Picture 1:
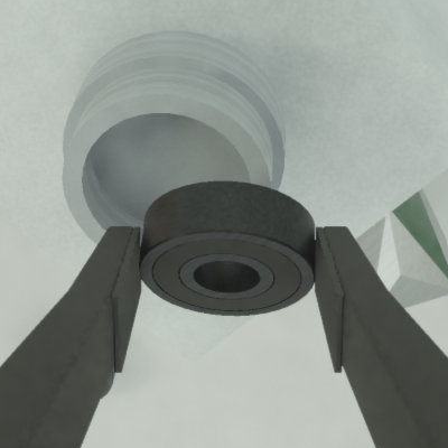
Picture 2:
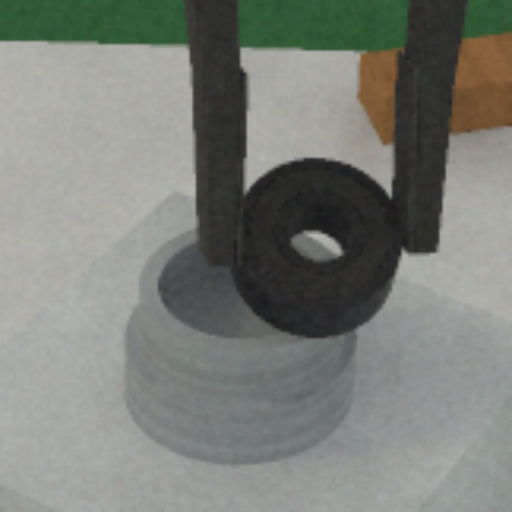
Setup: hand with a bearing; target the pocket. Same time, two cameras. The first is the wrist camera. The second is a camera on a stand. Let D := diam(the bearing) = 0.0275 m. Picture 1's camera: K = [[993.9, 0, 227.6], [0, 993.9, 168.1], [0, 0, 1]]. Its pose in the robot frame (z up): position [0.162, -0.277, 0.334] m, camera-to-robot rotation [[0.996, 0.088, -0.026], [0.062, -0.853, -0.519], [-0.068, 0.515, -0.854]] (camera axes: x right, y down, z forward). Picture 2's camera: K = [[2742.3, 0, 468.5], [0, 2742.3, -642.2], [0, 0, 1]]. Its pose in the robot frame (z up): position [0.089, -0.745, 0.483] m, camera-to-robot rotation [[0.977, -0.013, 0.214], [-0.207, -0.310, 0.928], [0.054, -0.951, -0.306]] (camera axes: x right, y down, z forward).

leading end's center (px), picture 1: (229, 228)

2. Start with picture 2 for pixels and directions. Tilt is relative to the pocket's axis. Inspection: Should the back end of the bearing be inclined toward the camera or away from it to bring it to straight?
The back end should be inclined 24° away from the camera.
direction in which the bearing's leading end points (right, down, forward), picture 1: [0.05, -0.82, 0.57]
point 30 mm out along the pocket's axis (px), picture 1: (139, 304)

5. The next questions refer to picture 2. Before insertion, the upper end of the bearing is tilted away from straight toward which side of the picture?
Right

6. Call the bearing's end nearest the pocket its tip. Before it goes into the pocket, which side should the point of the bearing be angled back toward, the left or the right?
It should be angled back toward the right.
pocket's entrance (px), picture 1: (166, 188)
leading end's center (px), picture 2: (312, 260)
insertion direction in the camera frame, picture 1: [0.07, -0.52, 0.85]

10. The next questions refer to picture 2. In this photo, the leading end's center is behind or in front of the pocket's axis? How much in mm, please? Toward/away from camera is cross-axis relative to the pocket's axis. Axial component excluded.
in front, 1.1 mm
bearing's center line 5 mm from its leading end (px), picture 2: (316, 244)
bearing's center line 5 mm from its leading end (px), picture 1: (227, 256)
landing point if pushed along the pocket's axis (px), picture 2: (311, 289)
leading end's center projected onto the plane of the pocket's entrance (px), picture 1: (231, 209)
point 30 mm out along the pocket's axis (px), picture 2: (248, 127)
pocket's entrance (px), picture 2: (243, 284)
